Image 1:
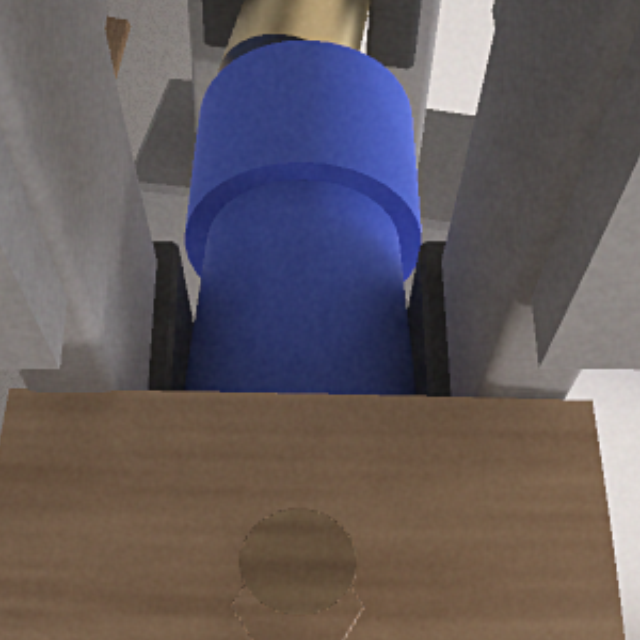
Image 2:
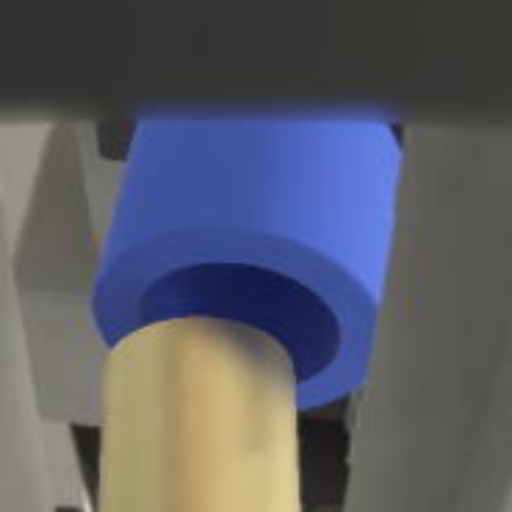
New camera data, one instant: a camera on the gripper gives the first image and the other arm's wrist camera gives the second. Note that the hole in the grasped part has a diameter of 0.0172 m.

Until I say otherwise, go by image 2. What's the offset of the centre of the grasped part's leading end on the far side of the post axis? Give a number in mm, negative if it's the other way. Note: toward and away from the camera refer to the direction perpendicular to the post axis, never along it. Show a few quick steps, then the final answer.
Leading end at [238, 329], post at [198, 375]
Gap along the axis ≈ 3.2 mm
Pushed straight on, it lands at [238, 359]
Its miss has a component of 15.9 px nearer to the camera
Scale that way ≈ 7.06 px/mm
Offset = 15.9 / 7.06 = 2.3 mm
Answer: -2.3
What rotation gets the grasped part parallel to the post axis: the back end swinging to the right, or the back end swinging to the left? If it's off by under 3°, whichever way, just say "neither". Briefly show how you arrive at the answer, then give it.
Leading end at [238, 329]
20 mm back along its center line: [267, 164]
If it were straight, that would be at [234, 162]
The difference has a component of 32.8 px to the right
At about 10.88 px/mm, that's 32.8 / 10.88 = 3.0 mm
Its back end leans asin(3.0 / 20) = 9° that way, so its leading end points to the left
Answer: left
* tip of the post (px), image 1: [283, 87]
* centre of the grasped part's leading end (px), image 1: [305, 121]
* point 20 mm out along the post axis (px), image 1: [249, 204]
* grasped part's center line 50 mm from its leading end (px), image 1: [298, 504]
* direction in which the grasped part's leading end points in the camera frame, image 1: [0.01, -0.86, 0.52]
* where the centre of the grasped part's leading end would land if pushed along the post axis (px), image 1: [310, 104]
